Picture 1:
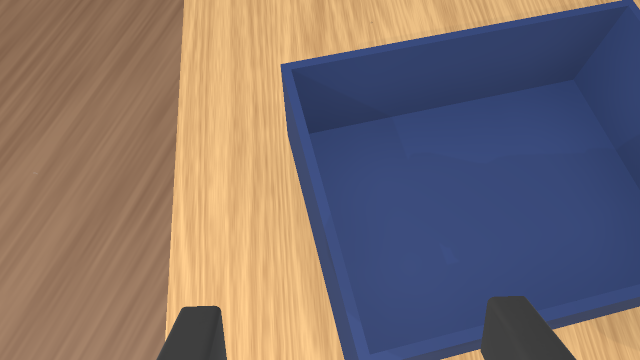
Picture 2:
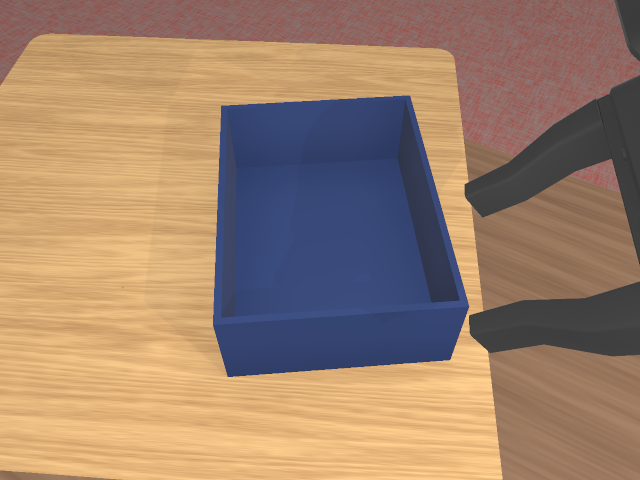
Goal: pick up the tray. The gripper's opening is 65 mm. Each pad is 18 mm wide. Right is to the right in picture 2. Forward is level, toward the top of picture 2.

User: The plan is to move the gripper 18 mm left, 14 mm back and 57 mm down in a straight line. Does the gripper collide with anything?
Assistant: Yes.
